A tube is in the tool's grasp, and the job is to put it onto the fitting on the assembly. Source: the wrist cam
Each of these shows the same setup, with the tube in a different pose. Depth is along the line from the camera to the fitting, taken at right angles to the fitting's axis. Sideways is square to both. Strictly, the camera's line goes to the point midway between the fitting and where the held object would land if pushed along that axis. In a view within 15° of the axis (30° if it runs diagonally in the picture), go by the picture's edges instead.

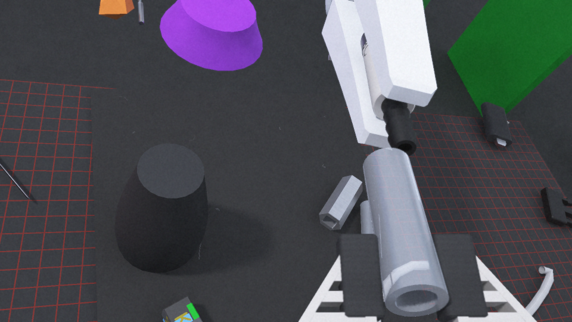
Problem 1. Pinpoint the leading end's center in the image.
(386, 164)
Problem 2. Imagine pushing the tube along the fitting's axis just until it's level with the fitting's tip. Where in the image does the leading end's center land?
(383, 148)
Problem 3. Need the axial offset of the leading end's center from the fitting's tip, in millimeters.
7.7 mm

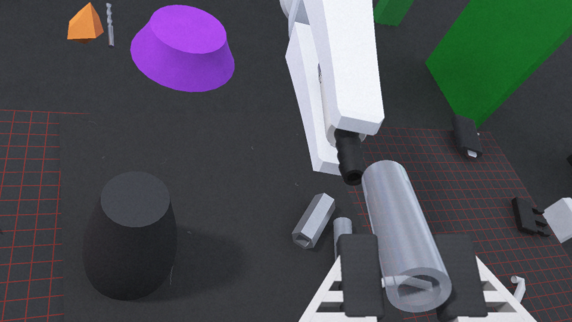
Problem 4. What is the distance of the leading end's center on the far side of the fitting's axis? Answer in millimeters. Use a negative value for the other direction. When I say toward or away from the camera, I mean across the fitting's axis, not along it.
-0.5
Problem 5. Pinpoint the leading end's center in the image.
(384, 179)
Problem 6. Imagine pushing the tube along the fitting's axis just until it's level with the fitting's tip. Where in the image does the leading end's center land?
(382, 171)
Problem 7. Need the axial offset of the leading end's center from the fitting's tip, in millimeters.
3.8 mm

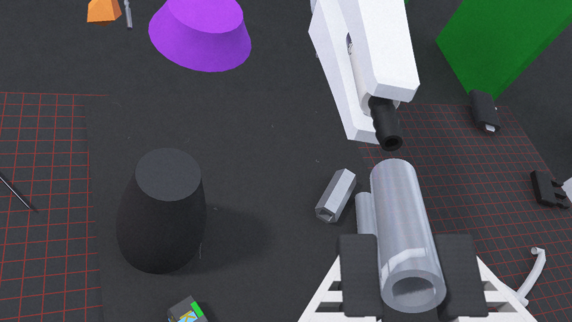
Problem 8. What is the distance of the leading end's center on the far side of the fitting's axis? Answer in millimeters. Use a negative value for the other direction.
1.0
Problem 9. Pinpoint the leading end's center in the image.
(392, 177)
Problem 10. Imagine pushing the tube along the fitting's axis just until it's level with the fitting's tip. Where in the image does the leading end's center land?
(385, 147)
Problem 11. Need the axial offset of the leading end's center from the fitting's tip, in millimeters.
14.5 mm

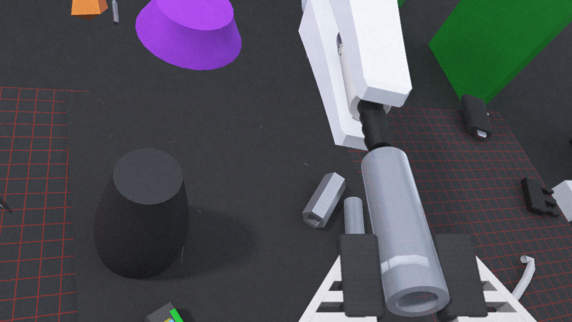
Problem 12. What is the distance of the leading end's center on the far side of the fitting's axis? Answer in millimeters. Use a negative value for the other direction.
0.0
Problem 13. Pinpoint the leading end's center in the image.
(384, 163)
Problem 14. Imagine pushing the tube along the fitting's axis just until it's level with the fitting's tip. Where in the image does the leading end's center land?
(381, 150)
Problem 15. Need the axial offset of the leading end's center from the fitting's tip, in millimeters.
5.9 mm

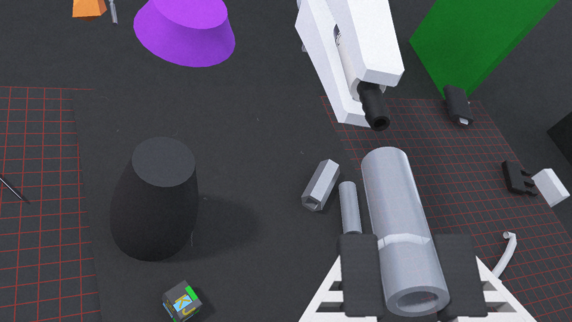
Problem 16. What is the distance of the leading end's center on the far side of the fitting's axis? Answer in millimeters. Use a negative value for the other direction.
-9.5
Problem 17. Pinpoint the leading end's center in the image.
(384, 163)
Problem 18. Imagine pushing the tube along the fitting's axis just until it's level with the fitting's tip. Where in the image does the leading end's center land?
(366, 107)
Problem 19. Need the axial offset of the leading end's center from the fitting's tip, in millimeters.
29.5 mm

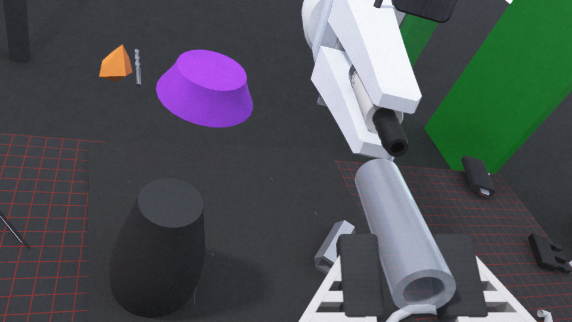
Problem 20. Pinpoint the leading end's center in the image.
(377, 177)
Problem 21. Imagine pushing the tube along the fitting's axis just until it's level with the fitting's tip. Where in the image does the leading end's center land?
(368, 150)
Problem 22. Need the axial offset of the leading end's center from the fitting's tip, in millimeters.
17.3 mm

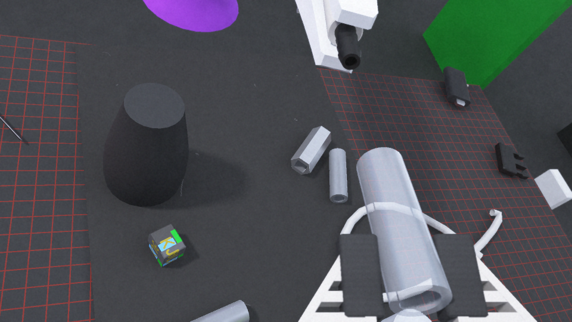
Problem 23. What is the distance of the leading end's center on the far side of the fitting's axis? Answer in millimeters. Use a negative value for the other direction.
4.8
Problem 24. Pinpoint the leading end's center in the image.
(379, 164)
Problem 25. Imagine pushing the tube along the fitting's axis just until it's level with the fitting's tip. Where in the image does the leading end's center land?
(359, 70)
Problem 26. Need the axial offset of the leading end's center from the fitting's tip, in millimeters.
54.1 mm

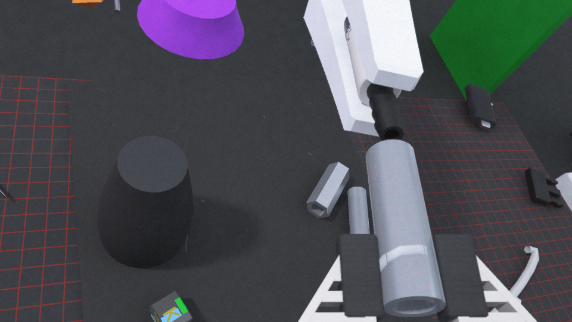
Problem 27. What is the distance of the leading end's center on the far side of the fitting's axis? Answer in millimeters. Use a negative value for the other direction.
0.1
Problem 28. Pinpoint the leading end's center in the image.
(389, 154)
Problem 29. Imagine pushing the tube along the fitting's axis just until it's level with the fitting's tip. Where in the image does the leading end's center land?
(385, 137)
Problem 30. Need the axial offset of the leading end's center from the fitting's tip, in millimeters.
8.1 mm
